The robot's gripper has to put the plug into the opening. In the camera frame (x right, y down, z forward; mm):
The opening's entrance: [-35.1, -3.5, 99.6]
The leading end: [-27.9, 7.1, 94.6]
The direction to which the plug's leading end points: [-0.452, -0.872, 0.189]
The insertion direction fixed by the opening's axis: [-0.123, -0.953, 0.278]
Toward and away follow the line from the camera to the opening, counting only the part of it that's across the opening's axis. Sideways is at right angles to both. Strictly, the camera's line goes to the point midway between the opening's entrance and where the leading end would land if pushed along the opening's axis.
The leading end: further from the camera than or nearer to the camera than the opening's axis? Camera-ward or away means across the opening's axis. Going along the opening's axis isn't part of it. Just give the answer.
nearer

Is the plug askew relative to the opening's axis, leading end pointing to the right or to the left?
left

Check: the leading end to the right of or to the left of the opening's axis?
right
